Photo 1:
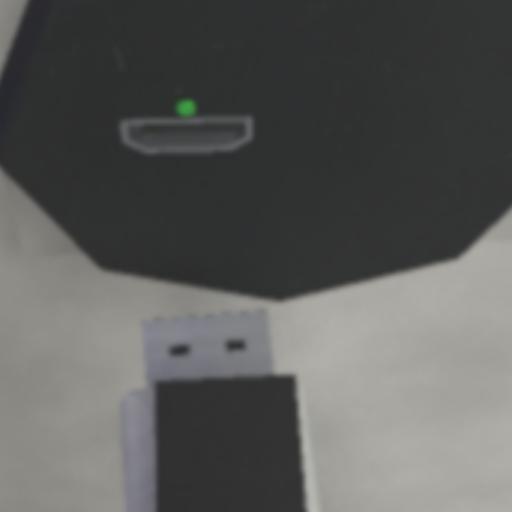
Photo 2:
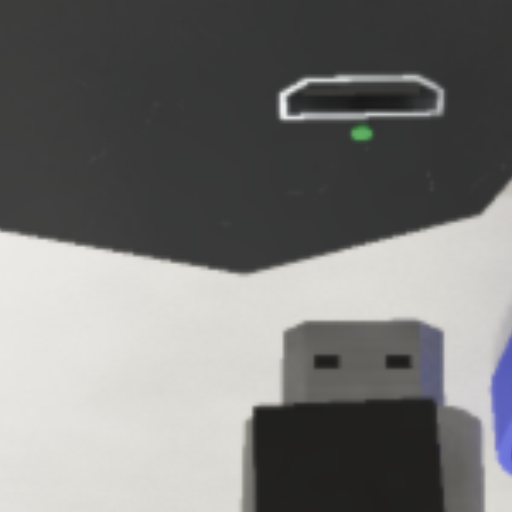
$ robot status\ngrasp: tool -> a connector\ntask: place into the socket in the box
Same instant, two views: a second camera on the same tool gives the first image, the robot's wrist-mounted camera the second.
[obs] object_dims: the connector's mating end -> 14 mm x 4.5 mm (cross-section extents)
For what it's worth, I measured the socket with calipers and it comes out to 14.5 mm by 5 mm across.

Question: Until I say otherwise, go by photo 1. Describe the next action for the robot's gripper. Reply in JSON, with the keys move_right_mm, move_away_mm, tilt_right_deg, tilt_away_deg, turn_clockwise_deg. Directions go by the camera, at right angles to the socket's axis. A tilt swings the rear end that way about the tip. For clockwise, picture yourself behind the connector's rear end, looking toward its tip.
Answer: {"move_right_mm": -1.2, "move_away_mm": -0.6, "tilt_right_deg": -3, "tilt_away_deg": 0, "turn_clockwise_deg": 1}
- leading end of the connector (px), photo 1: [205, 323]
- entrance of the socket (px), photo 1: [187, 135]
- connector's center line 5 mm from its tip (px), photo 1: [208, 363]
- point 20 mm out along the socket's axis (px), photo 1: [192, 277]
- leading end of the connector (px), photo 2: [363, 331]
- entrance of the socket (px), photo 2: [362, 96]
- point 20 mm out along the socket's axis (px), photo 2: [372, 278]
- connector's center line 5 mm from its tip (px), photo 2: [363, 381]
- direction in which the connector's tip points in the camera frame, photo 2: [-0.01, -0.91, 0.41]
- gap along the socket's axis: 25.7 mm
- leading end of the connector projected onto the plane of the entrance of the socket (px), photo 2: [349, 93]
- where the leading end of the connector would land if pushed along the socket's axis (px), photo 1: [197, 138]
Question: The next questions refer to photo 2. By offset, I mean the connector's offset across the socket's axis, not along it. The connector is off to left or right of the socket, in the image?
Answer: Left
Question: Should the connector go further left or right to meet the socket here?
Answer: right
